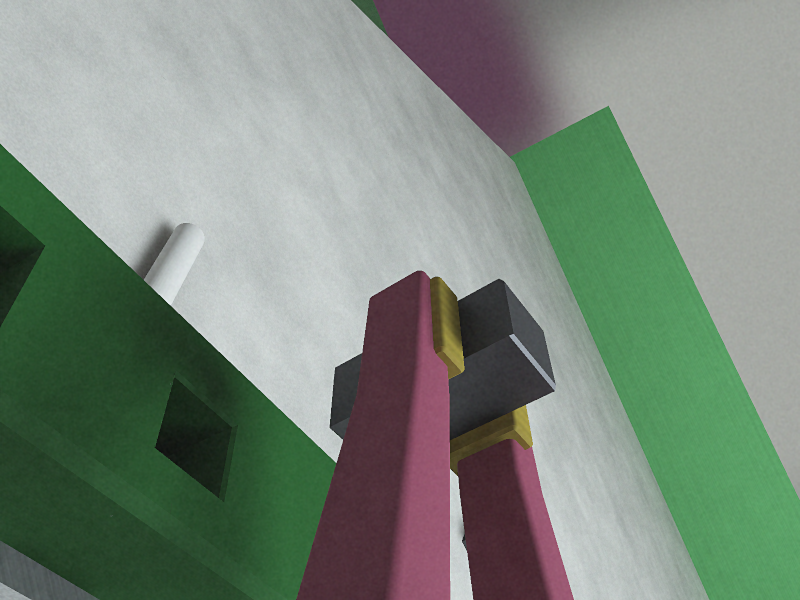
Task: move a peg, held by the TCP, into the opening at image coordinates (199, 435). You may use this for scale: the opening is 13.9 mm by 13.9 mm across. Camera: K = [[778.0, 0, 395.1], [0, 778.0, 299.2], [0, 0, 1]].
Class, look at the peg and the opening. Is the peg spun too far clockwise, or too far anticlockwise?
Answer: clockwise

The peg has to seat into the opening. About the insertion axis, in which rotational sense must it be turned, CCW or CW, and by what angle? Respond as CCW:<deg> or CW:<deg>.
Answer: CCW:1.9

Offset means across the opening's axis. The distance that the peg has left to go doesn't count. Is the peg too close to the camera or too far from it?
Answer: Too far

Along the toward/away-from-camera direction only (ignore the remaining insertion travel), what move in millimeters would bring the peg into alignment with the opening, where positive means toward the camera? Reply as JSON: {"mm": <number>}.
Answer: {"mm": 12.2}

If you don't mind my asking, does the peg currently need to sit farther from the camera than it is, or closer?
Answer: closer

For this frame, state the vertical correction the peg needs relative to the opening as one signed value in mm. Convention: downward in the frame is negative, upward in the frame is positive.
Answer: +7.6 mm

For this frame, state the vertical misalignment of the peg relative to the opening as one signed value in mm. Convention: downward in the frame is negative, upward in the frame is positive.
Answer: -7.6 mm

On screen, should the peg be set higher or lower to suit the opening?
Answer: higher

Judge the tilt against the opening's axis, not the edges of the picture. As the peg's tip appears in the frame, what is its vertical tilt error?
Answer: Tip tilted down

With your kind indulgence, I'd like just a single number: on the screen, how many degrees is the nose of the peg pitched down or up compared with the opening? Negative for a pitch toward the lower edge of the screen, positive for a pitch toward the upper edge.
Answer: -3.3°

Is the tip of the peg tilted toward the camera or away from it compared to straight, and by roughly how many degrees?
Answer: Away from the camera, 2.9°

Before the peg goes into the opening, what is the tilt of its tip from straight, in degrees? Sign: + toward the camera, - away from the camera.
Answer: -2.9°

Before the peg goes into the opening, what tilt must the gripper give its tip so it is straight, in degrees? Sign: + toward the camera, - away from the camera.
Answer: +2.9°
